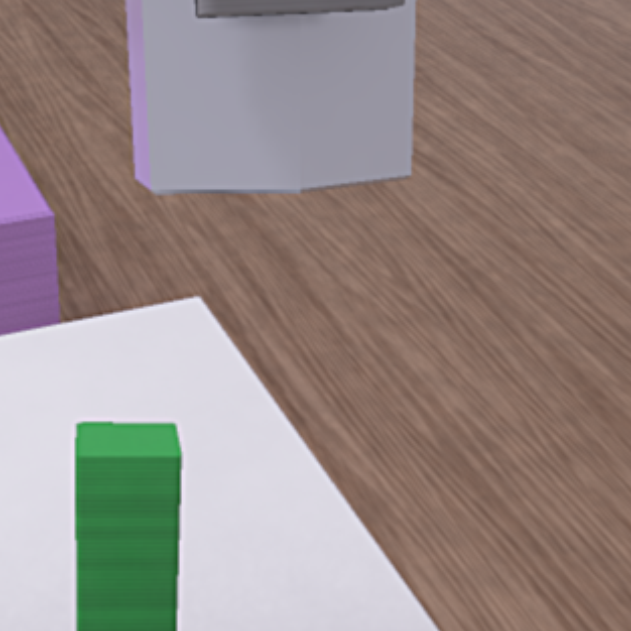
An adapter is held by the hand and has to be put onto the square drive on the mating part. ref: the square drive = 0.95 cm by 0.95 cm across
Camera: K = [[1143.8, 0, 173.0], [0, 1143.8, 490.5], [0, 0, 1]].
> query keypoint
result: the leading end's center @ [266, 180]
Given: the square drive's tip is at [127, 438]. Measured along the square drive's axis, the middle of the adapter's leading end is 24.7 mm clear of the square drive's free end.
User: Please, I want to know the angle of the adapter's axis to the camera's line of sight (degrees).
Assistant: 85
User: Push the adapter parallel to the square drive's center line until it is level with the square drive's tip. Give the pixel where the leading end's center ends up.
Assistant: [250, 495]
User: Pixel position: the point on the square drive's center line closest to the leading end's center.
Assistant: [129, 158]
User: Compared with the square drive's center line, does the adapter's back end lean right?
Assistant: No
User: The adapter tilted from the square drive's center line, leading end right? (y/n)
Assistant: Yes
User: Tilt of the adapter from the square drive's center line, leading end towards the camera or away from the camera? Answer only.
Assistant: Towards
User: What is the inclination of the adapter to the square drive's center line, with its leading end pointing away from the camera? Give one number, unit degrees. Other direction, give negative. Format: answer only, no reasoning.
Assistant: -2
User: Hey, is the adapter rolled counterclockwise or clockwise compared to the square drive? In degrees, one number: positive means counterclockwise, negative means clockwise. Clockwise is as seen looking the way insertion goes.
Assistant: -26
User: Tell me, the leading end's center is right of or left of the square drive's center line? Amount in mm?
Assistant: 10.7 mm right
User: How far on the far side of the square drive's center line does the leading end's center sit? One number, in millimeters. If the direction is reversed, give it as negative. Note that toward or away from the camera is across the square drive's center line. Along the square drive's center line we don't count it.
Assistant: -12.7
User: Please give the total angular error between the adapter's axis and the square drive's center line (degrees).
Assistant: 5
